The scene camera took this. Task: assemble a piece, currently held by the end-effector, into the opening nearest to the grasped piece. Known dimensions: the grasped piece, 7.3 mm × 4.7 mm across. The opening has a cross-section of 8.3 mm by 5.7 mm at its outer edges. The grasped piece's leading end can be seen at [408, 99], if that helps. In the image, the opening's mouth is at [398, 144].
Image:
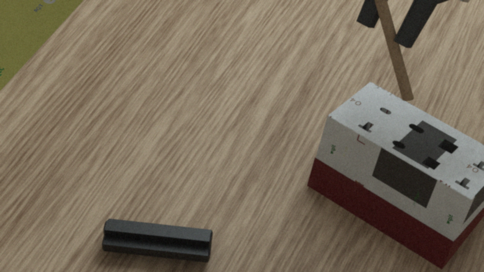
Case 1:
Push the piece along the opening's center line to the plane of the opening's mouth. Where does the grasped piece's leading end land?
[395, 137]
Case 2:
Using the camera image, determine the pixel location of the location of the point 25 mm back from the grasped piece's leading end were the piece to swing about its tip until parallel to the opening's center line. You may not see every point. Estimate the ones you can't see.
[420, 64]
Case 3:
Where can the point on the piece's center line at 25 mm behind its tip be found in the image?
[397, 59]
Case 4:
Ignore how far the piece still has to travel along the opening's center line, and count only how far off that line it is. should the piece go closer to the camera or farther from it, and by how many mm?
closer to the camera, 4.9 mm
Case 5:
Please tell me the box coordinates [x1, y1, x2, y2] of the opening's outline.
[392, 140, 405, 148]
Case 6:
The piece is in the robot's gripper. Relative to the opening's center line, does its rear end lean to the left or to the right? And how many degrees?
32.2° left
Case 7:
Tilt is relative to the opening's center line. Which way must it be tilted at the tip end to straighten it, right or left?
left
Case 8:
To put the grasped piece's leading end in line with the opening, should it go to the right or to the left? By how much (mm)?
3.4 mm right
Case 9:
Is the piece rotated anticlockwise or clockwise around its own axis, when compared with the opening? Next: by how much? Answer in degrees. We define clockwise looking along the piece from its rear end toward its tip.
Hard to tell from this view: somewhere between 18.0° clockwise and 14.0° anticlockwise. I'd look again from closer, or from another side.
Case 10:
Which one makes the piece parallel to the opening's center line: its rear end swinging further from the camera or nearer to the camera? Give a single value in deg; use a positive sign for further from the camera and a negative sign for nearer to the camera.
-12.1
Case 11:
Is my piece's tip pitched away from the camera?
No.
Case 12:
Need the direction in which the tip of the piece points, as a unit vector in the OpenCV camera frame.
[0.31, 0.90, 0.31]
